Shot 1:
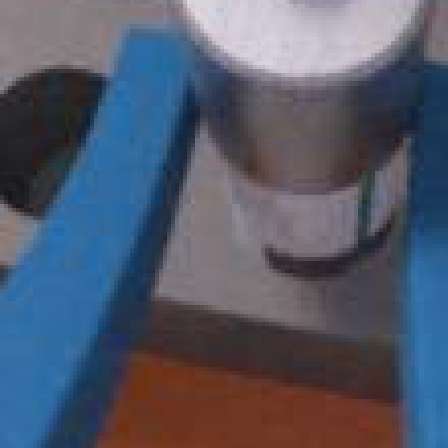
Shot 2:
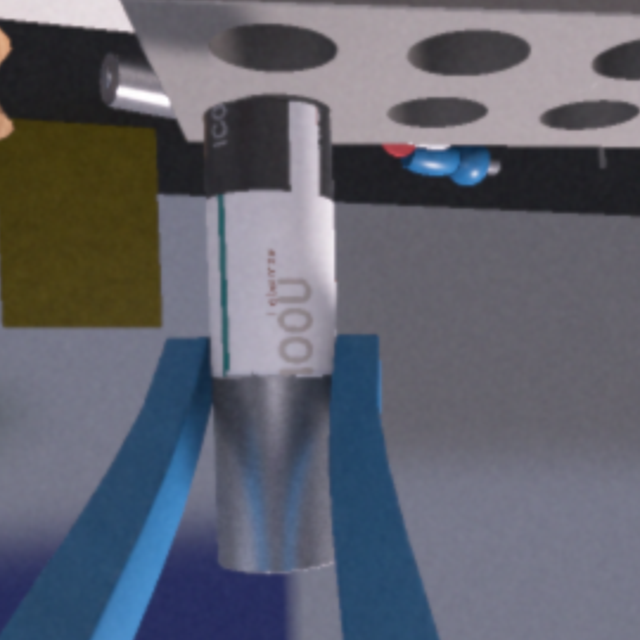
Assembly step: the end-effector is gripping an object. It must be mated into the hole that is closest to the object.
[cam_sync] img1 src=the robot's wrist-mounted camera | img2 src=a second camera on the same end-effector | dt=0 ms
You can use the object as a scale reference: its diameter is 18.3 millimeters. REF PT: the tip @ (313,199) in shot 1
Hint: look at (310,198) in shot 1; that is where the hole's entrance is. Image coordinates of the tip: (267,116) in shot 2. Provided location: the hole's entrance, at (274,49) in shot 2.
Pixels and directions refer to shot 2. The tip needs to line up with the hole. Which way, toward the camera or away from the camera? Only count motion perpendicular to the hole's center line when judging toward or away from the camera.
away
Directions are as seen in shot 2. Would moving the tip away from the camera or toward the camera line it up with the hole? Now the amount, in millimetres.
2.5 mm away
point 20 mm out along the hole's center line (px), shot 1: (307,150)
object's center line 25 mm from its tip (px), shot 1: (310,133)
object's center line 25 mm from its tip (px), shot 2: (272,290)
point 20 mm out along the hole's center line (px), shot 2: (278,187)
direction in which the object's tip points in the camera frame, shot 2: [-0.02, -1.00, -0.07]
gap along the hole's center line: 10.4 mm
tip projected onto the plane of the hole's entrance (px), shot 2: (265,42)
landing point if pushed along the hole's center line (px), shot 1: (315,221)
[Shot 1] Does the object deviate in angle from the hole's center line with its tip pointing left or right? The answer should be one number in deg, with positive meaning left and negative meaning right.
0
